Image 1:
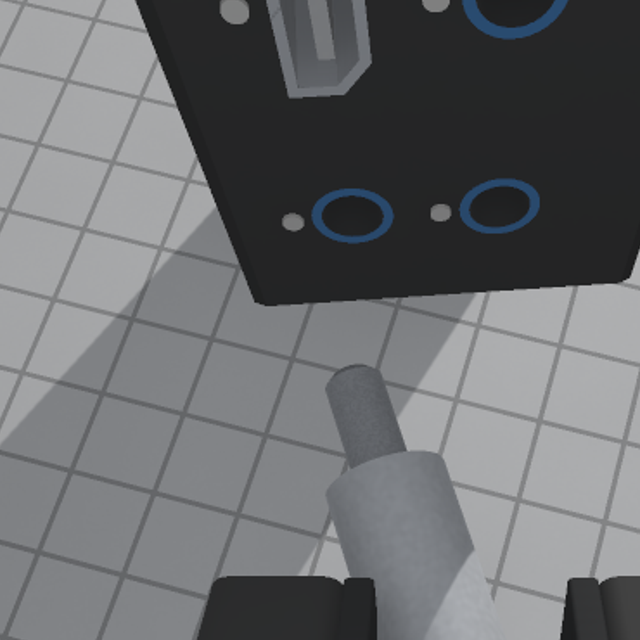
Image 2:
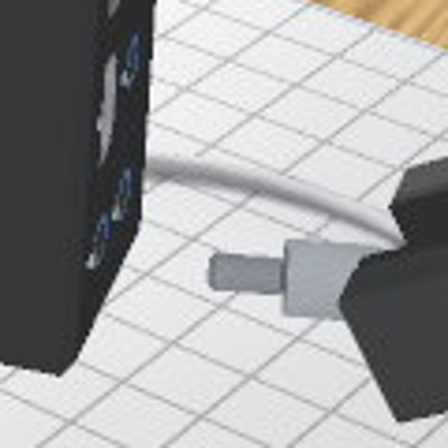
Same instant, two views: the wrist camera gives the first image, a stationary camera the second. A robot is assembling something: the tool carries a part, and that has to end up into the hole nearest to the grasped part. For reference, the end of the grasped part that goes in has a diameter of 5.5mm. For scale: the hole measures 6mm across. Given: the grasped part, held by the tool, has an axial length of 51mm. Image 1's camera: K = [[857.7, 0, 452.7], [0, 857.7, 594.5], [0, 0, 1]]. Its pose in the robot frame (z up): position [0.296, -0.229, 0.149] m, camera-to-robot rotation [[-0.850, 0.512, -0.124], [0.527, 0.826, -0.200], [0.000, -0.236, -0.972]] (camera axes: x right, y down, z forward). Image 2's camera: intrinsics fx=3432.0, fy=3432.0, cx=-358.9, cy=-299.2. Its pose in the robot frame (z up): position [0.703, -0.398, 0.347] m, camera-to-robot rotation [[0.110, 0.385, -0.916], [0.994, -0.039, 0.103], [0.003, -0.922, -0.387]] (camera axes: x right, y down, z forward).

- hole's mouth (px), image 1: (352, 216)
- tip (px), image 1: (351, 375)
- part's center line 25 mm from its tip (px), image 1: (432, 624)
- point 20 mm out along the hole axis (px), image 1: (362, 404)
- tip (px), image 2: (208, 270)
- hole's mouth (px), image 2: (99, 241)
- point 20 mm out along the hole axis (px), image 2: (233, 268)
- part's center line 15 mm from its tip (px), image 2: (312, 279)
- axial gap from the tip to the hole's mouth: 16.6 mm
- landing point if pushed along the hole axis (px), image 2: (97, 248)
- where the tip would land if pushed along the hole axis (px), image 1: (343, 222)
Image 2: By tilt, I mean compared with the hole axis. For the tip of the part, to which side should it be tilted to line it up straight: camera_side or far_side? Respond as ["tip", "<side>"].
["tip", "far_side"]
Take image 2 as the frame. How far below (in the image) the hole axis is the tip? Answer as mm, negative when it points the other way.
+1.1
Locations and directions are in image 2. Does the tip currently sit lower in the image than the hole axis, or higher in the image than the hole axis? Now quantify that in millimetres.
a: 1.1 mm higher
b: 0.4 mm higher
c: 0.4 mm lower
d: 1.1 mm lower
d
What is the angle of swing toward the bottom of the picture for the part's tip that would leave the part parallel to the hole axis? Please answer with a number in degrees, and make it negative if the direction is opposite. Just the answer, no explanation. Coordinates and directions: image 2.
-7
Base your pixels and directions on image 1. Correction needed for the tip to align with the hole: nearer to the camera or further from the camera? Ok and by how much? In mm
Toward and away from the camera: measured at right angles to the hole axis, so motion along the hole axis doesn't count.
nearer, 0.8 mm
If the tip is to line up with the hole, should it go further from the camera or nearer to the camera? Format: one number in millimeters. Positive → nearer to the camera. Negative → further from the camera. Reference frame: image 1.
+0.8
